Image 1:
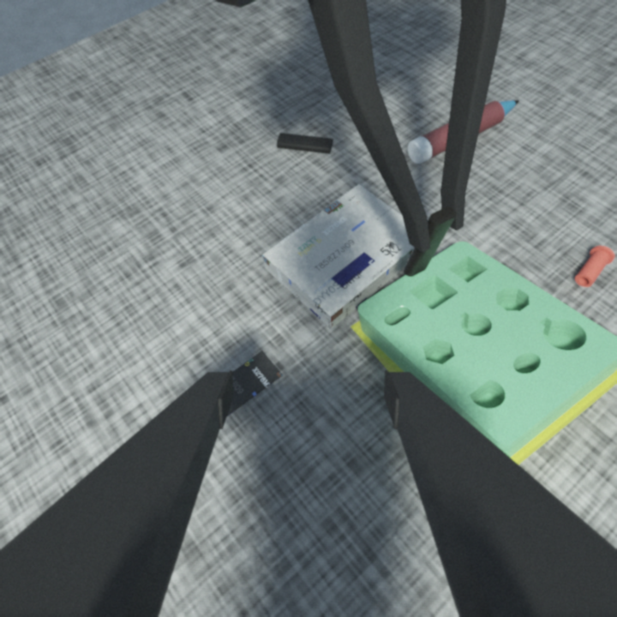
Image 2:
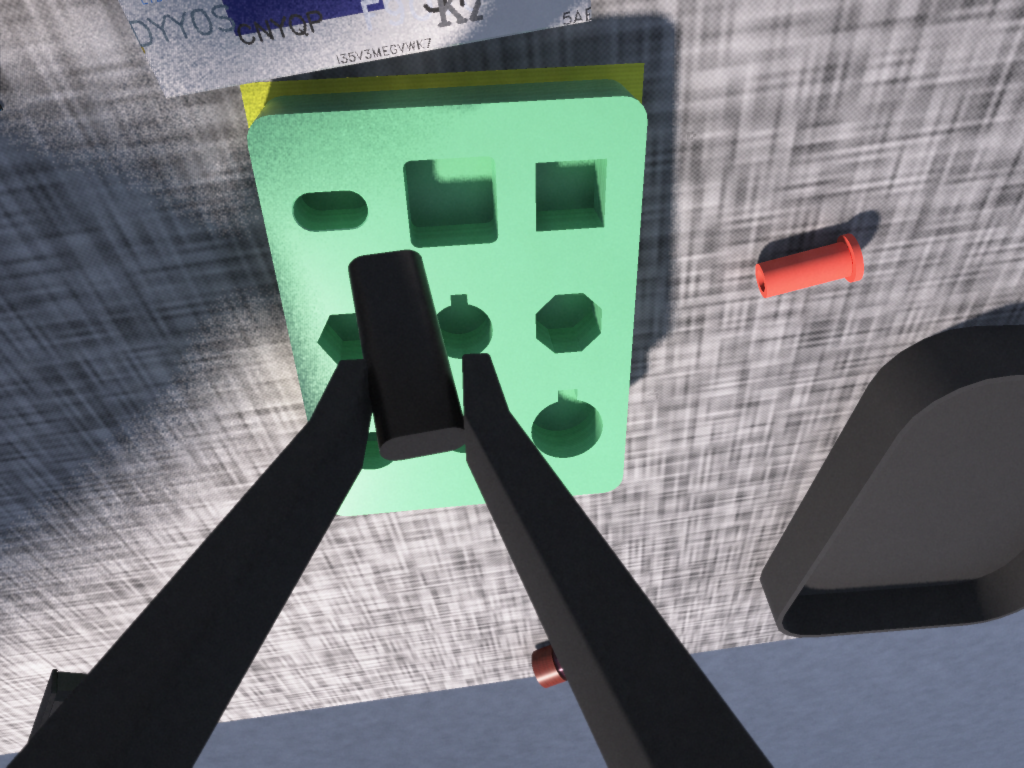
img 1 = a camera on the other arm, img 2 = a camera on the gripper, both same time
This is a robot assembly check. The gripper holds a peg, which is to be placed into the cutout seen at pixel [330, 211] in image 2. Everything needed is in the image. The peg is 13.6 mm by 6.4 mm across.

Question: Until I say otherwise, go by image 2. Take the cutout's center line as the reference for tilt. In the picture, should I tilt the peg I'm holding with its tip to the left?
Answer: No
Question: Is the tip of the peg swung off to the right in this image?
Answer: No.
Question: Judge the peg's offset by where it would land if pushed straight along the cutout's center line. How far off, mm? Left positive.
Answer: -12.1 mm
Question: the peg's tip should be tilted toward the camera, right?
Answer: no
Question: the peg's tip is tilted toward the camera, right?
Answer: yes
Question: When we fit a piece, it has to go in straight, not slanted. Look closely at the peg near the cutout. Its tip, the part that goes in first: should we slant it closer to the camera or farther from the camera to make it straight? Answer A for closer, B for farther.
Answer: B
